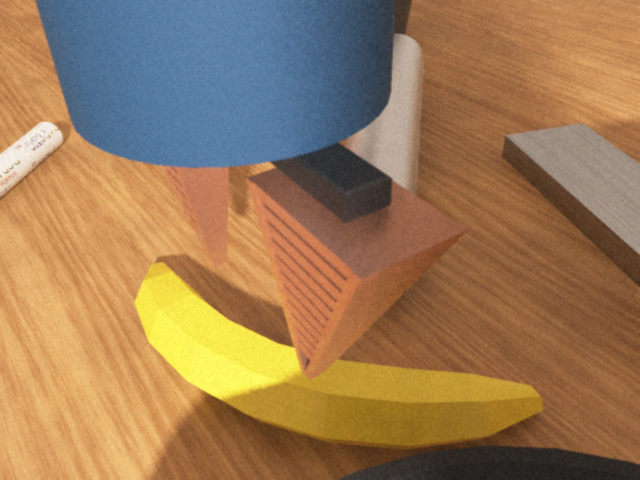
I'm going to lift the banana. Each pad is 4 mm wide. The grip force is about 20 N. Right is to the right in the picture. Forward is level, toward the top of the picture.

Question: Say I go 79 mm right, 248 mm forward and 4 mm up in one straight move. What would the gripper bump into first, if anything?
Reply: Nothing
